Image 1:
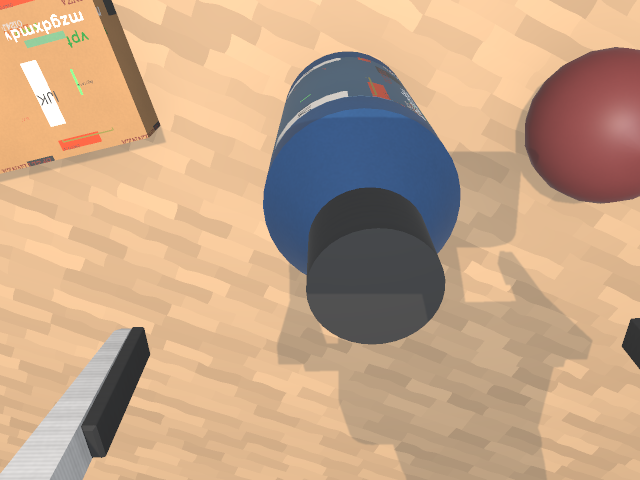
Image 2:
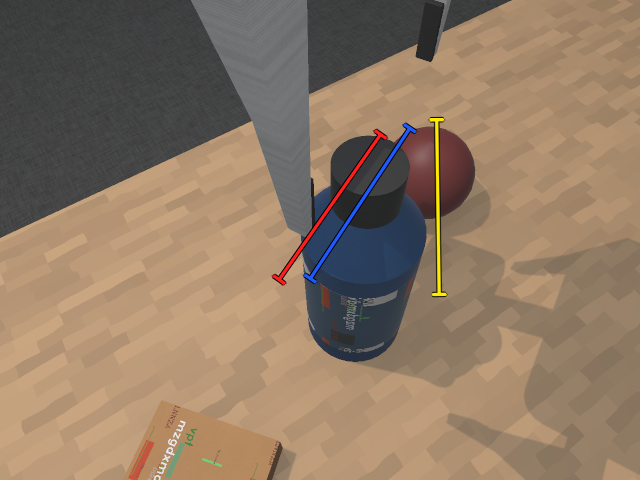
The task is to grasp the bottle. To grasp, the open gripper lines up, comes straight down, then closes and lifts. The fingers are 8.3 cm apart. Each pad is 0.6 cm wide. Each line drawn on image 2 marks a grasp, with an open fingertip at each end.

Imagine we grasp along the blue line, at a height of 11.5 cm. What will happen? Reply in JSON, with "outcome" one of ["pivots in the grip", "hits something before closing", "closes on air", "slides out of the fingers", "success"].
{"outcome": "success"}
